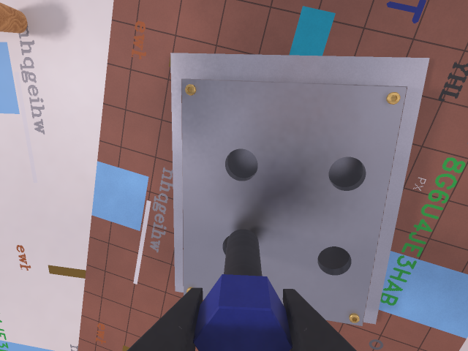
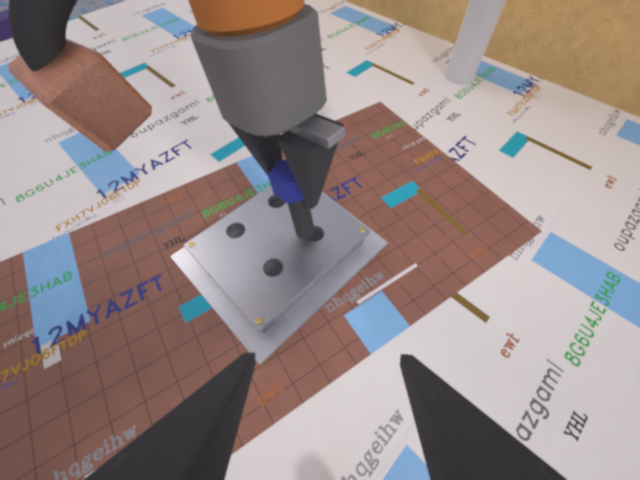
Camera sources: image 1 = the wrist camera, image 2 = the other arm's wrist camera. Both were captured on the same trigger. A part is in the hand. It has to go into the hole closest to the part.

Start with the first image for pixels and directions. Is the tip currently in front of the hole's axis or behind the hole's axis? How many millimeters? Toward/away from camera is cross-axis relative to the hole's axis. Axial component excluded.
In front, 8.4 mm
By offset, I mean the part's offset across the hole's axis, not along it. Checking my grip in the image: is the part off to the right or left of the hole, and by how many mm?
Right, 1.6 mm
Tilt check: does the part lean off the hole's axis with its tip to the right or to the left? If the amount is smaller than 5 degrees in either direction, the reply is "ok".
Left
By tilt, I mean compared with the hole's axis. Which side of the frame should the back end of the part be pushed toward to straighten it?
Left
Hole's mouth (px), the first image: (237, 248)
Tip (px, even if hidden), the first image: (242, 241)
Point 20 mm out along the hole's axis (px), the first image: (230, 266)
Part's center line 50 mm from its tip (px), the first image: (242, 302)
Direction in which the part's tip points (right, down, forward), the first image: [0.02, -0.27, 0.96]
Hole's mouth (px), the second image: (314, 233)
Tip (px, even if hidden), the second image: (305, 232)
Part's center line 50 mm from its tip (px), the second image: (295, 191)
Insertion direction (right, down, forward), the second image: [0.00, 0.53, 0.85]
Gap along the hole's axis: 5.7 mm
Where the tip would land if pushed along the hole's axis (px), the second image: (305, 236)
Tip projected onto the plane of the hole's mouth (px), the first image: (244, 237)
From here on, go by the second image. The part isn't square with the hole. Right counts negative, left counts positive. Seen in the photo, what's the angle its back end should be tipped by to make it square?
-6°
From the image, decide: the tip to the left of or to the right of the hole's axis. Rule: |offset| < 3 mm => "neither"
Left
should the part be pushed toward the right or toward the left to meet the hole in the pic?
toward the right
